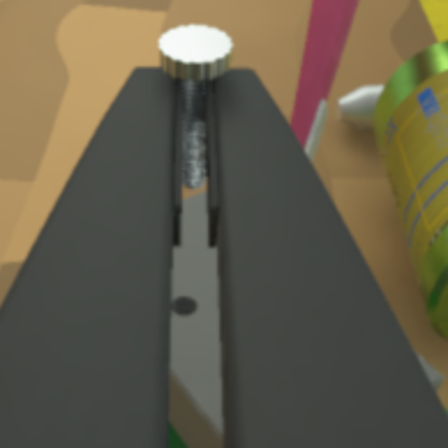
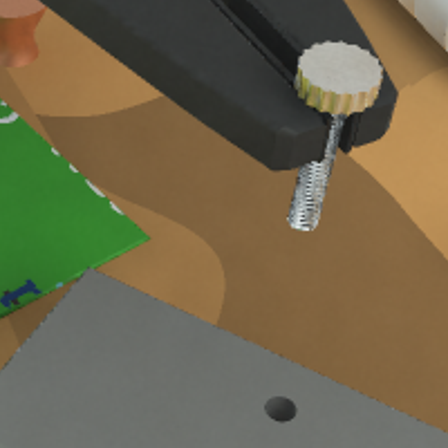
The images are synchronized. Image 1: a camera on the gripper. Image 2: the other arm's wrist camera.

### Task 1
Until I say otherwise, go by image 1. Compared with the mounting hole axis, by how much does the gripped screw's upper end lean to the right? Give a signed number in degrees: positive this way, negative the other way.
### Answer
-0.3

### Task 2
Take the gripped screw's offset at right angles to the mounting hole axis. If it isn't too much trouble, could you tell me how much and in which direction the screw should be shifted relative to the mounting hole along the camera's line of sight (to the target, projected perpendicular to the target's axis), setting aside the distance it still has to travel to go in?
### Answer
5.1 mm away from the camera

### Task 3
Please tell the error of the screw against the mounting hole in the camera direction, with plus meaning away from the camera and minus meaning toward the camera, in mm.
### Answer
-5.1 mm
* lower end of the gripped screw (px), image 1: (192, 182)
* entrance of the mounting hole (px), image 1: (184, 306)
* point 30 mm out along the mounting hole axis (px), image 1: (187, 217)
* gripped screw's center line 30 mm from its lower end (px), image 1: (195, 44)
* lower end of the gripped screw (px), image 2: (302, 221)
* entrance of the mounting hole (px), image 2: (280, 409)
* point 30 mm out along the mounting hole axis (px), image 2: (307, 302)
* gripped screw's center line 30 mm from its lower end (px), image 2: (340, 69)
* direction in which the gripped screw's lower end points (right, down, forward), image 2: [-0.03, 0.61, 0.79]
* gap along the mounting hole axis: 44.7 mm
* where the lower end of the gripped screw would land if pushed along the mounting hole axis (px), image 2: (264, 390)
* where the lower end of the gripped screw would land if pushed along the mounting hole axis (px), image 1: (186, 323)
